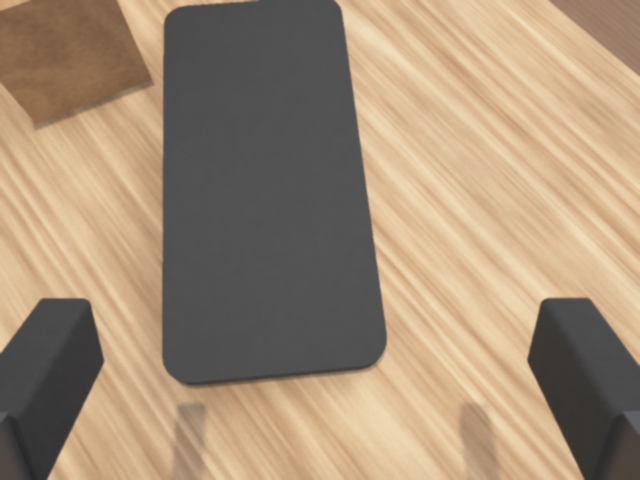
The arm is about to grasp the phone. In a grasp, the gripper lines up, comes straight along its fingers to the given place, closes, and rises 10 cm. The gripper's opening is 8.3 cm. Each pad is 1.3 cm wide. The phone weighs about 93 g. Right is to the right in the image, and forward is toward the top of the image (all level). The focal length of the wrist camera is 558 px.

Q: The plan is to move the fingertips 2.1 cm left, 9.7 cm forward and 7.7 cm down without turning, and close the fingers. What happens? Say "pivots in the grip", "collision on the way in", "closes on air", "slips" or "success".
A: closes on air
